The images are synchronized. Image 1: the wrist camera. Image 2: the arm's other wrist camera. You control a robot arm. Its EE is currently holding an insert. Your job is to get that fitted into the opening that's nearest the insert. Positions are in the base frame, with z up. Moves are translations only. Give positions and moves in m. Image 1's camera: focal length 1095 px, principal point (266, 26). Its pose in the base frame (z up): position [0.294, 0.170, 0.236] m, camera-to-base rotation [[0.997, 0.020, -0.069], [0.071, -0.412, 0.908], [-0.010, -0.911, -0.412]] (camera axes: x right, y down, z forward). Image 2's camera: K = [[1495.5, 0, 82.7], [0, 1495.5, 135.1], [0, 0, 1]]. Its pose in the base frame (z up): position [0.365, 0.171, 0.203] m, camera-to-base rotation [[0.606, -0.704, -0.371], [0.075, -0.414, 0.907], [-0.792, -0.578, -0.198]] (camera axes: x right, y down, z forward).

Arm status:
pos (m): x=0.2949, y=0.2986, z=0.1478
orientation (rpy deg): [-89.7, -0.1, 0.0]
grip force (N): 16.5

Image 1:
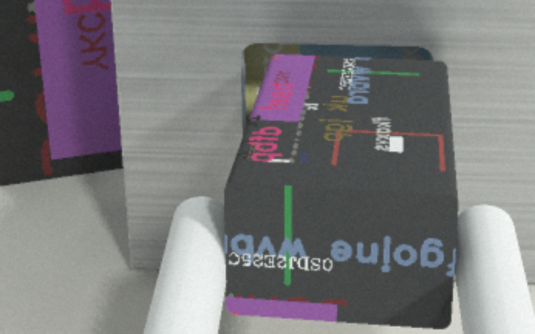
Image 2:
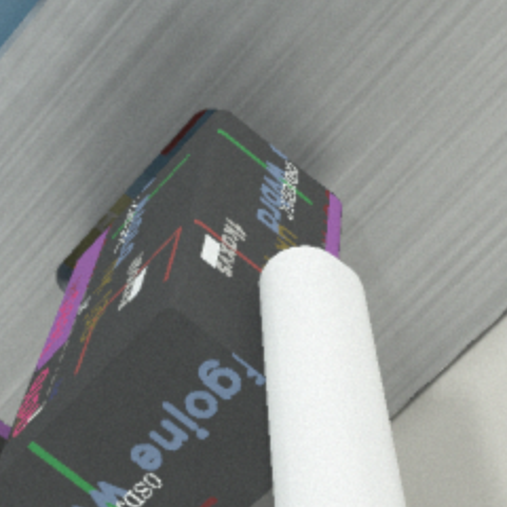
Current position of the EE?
x=0.2949, y=0.2986, z=0.1478
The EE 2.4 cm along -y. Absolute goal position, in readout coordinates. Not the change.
x=0.2949, y=0.2746, z=0.1478
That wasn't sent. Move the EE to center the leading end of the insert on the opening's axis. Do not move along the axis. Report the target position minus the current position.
x=-0.0035, y=0.0000, z=-0.0011
